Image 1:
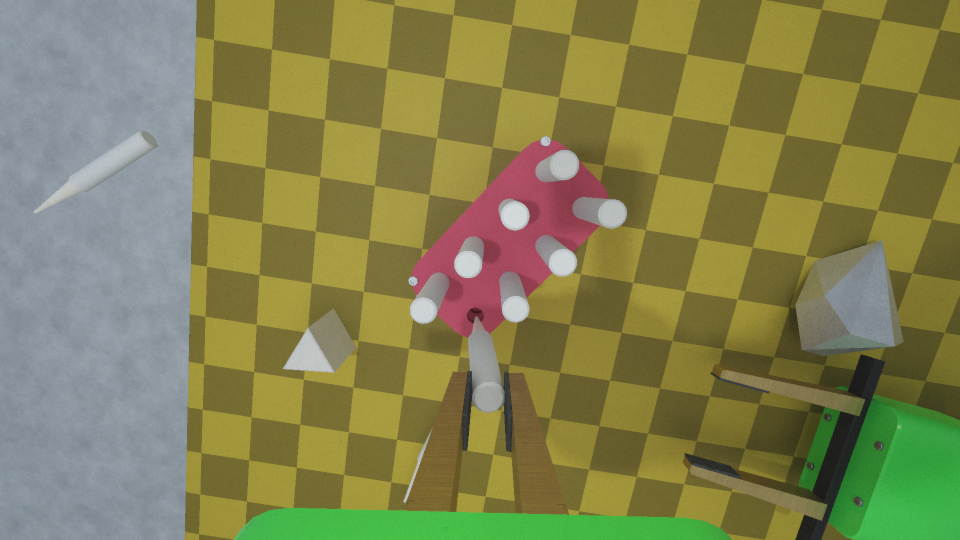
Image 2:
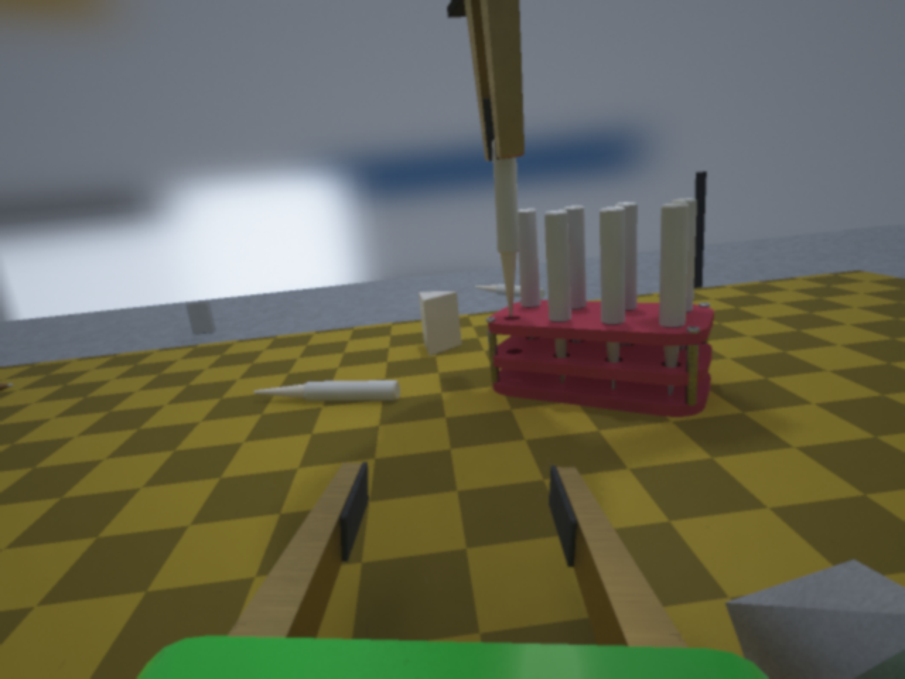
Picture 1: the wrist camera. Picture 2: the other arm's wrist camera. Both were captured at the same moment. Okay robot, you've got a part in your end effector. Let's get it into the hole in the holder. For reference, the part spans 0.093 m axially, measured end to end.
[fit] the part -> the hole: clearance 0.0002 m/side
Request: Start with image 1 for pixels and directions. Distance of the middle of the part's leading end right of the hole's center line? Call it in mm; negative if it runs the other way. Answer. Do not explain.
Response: 1
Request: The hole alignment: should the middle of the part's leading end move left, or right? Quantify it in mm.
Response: 1 mm left
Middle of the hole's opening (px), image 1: (475, 315)
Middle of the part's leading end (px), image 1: (476, 317)
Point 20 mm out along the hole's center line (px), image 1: (473, 327)
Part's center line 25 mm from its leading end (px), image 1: (478, 332)
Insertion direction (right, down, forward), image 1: [0.02, -0.19, 0.98]
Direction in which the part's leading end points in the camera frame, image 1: [-0.06, -0.20, 0.98]
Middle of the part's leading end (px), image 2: (511, 315)
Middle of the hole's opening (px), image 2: (512, 318)
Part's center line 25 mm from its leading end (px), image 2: (509, 272)
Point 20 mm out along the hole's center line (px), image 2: (509, 282)
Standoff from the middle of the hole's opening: 2 mm
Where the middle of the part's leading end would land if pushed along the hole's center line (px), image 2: (511, 318)
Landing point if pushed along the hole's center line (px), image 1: (476, 317)
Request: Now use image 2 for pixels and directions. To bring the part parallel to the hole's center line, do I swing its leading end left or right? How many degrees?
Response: 1° right
